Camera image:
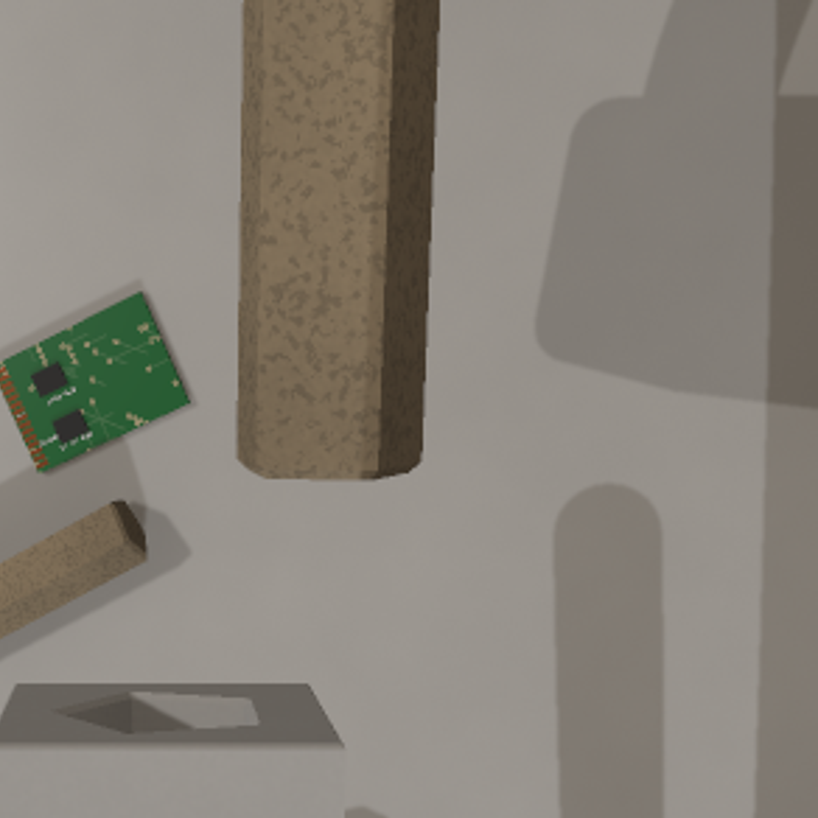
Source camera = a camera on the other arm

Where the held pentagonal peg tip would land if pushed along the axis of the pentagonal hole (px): (319, 730)
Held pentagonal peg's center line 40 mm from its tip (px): (335, 58)
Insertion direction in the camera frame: [0.00, 0.98, 0.17]
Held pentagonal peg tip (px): (324, 473)
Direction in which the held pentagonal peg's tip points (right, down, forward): [0.00, 0.98, 0.22]

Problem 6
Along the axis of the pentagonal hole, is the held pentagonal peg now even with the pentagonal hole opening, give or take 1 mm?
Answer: No

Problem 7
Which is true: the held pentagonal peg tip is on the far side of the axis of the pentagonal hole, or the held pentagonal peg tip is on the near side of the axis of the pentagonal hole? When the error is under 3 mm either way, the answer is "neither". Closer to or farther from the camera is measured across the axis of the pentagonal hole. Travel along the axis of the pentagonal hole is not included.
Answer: Near side

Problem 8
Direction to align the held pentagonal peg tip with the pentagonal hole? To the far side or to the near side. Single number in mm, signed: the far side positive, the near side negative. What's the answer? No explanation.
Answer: 9.6
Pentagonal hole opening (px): (163, 711)
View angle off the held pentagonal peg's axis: 85°

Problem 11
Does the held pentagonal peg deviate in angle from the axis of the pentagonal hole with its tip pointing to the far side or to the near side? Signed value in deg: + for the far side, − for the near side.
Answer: 3
